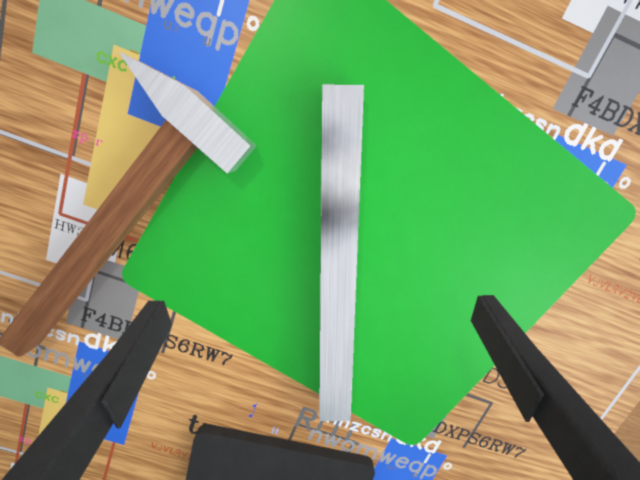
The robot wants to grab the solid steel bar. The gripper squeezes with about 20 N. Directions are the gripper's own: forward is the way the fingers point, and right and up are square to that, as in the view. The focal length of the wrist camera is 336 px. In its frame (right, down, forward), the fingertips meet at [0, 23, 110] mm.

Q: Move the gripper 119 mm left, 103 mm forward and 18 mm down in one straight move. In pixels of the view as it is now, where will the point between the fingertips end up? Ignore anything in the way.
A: [127, 219]

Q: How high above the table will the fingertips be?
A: 11 mm

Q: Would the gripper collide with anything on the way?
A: No.

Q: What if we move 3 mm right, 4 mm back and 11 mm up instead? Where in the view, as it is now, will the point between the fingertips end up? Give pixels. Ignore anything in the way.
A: [330, 292]

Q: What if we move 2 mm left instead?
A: [313, 310]
